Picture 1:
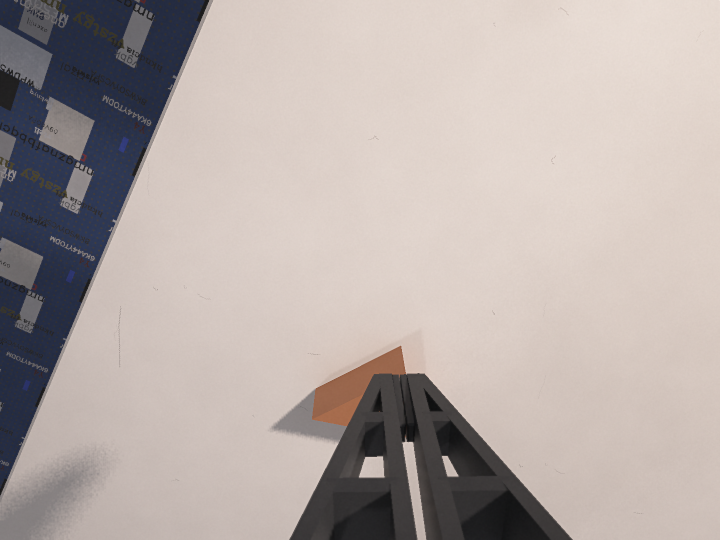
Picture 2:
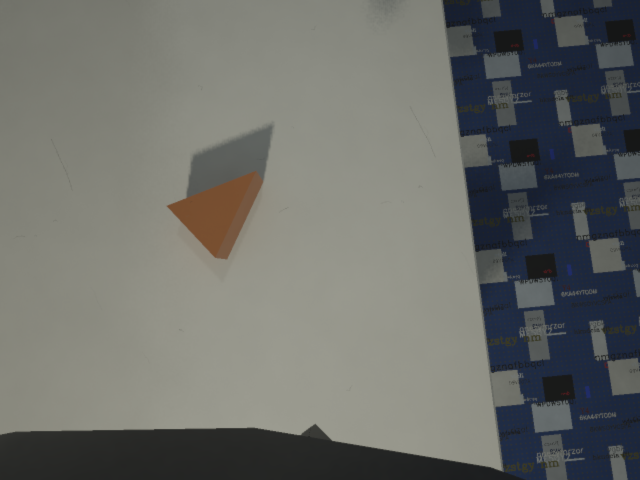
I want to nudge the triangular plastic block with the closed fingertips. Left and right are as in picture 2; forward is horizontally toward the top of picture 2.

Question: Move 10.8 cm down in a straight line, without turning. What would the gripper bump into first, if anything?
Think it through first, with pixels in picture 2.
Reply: Path of the gripper's tip: (301, 445) to (311, 351)
Height above the table: 14.1 cm to 3.3 cm
Nothing is in the way.
Answer: Nothing
